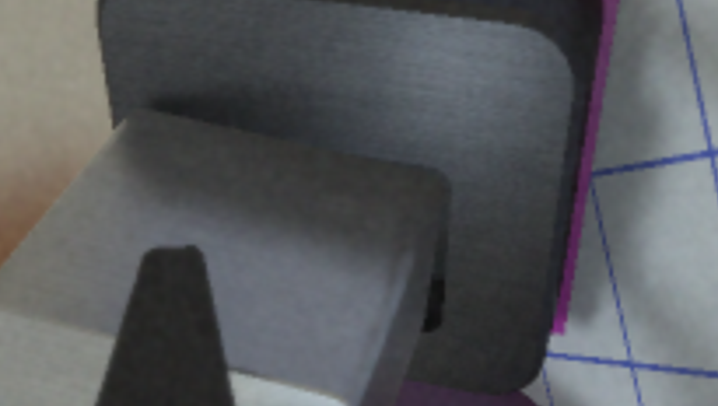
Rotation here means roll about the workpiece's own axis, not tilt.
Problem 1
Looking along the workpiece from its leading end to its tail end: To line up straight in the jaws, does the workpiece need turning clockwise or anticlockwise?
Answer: clockwise

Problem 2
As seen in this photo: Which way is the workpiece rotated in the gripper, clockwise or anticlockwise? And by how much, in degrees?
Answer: clockwise, 4.4°
